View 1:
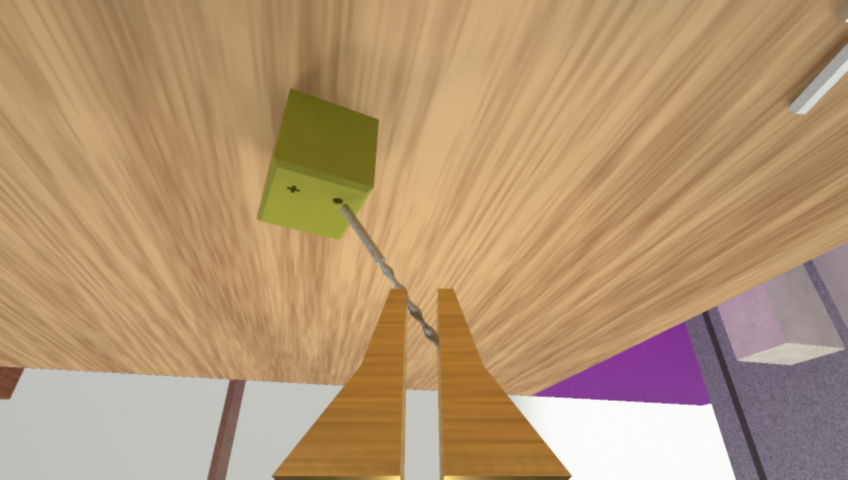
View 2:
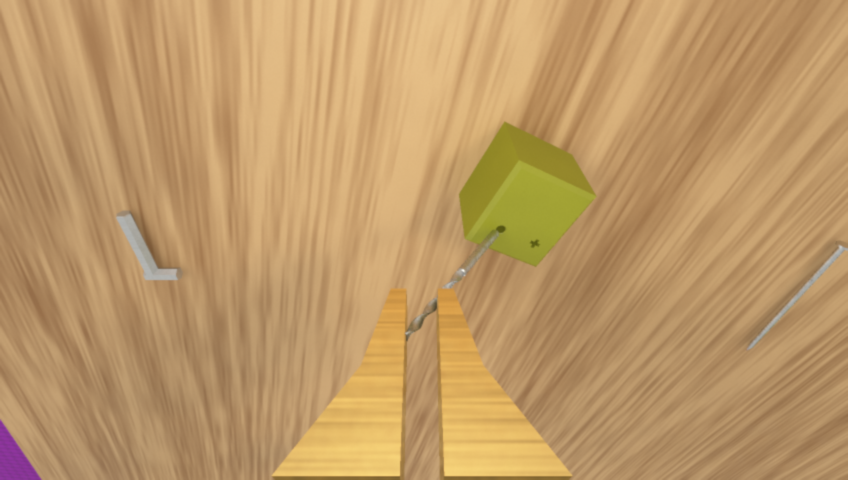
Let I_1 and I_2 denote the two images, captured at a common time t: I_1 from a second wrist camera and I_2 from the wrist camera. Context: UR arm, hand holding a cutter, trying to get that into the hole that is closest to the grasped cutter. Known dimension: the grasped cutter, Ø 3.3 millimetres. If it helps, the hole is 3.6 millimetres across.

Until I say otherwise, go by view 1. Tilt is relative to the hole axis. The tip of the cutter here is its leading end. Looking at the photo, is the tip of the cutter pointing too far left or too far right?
It's pointing too far left.
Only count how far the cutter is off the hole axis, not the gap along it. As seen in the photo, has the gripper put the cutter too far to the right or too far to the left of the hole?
It has put it too far to the right.
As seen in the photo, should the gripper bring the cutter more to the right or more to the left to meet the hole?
It should bring it more to the left.
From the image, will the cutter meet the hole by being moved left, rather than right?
Yes
